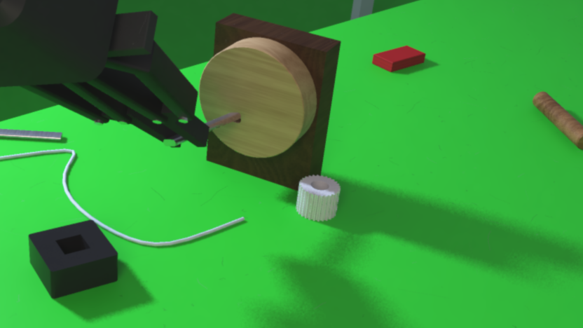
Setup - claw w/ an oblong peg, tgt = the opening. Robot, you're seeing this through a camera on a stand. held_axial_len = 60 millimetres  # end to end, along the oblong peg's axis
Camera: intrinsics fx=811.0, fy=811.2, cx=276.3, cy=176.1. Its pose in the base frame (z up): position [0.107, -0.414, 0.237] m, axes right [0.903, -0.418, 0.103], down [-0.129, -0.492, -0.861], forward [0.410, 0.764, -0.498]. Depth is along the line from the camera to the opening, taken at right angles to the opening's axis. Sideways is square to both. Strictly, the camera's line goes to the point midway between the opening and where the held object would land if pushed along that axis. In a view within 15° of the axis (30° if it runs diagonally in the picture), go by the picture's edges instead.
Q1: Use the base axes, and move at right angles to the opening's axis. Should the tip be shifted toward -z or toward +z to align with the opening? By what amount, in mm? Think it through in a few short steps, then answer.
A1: Move toward the bottom of the picture ≈ 0.8 mm, along [0.47, -0.57, -0.67]
Move further from the camera ≈ 7.1 mm, along [-0.43, 0.52, -0.74]
z: 0.8 × -0.67 + 7.1 × -0.74 = -5.8 mm
Answer: -z, 5.8 mm
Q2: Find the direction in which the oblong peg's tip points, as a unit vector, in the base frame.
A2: [0.85, 0.52, -0.07]
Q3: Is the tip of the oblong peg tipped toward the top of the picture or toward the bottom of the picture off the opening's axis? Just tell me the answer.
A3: down
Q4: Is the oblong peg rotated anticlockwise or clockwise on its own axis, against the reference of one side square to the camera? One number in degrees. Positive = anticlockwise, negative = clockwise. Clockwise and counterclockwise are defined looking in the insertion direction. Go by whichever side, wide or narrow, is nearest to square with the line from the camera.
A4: -19
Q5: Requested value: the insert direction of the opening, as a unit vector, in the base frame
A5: [0.77, 0.64, 0.00]
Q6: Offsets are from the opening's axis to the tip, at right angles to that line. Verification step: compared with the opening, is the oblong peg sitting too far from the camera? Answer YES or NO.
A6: NO
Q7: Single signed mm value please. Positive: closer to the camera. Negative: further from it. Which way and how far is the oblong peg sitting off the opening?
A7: 7.1
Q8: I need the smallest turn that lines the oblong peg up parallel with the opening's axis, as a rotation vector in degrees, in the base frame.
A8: [3, -3, 8]
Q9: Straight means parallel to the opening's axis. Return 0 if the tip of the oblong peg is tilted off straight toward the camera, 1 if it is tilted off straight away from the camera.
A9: 0
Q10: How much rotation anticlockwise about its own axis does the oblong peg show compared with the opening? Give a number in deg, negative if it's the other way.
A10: 18
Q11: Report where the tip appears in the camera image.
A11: [235, 115]
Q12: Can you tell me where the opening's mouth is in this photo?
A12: [233, 118]
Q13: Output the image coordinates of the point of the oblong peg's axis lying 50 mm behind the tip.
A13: [181, 137]
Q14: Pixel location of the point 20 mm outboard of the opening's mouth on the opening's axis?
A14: [217, 130]
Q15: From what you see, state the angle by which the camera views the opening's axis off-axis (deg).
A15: 36°
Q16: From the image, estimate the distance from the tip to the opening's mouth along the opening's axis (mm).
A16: 7.1 mm
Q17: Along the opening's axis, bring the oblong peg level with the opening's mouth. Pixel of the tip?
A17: [240, 111]
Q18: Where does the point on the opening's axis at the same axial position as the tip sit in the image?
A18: [228, 122]
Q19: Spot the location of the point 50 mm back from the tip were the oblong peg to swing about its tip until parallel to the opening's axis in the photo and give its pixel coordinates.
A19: [191, 148]
